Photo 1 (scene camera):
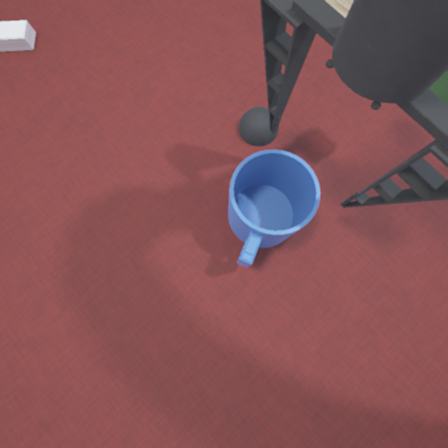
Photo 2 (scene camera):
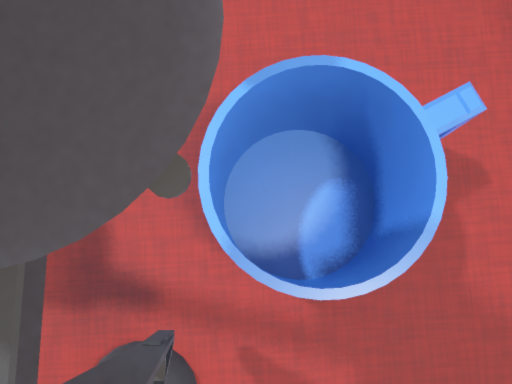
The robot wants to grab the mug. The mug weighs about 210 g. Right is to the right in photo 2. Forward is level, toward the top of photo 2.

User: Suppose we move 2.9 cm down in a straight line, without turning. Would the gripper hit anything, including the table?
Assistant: No
